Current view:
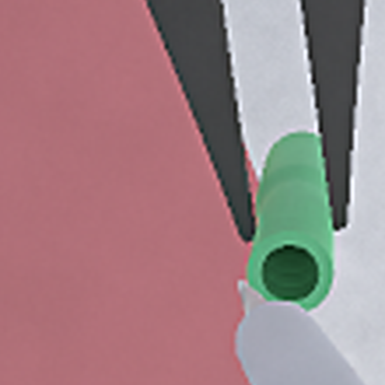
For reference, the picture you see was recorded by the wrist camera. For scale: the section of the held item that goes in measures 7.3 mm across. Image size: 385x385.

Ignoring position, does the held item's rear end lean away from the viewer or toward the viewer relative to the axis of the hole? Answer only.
toward
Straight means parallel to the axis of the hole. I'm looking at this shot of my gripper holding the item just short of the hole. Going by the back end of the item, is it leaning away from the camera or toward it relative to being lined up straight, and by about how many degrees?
Toward the camera, 7°
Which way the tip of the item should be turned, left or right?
It should be turned to the right.
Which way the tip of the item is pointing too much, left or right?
It points too much to the left.
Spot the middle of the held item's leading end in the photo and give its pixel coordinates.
(241, 284)
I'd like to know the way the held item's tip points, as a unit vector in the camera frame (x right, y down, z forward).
[-0.22, -0.21, 0.95]
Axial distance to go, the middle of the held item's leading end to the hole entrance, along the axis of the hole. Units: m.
Unclear when looking along the axis: probably 0.000 to 0.012 m. A side view would help.
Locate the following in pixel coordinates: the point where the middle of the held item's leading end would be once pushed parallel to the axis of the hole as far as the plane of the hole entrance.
(244, 272)
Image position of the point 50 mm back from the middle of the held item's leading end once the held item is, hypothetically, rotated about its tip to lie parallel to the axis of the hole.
(219, 373)
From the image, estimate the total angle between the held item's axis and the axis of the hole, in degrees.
11°
